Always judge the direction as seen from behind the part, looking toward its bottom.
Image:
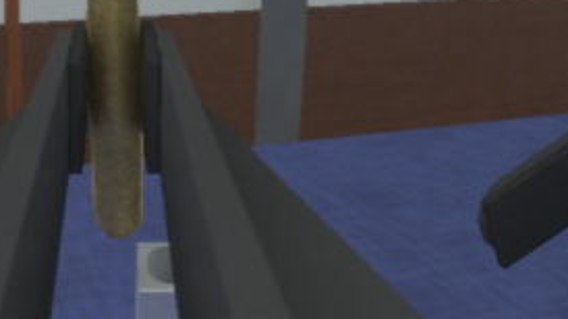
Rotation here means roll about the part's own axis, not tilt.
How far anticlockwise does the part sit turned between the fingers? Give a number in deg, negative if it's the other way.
7
